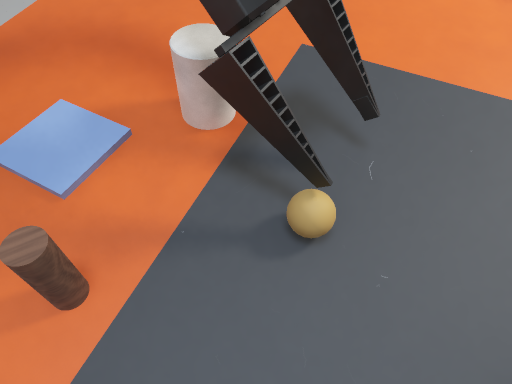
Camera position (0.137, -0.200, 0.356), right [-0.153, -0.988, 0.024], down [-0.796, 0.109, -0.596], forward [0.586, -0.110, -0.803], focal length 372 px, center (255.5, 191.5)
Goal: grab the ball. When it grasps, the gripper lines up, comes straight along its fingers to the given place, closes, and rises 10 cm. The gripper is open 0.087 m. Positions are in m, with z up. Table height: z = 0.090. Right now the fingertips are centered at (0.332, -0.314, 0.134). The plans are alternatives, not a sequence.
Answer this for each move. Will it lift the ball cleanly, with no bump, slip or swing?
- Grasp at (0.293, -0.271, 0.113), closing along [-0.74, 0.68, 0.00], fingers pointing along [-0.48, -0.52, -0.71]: Yes.
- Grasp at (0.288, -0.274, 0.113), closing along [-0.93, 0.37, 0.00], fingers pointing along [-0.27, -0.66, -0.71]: Yes.
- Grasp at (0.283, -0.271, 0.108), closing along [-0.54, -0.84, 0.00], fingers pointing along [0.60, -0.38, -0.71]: Yes.
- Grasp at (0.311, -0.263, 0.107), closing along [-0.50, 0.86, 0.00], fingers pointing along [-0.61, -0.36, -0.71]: No.
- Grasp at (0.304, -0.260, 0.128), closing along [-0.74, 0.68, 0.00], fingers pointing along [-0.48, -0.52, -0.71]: No.
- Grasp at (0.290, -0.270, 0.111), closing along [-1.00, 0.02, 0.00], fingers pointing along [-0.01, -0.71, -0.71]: Yes.
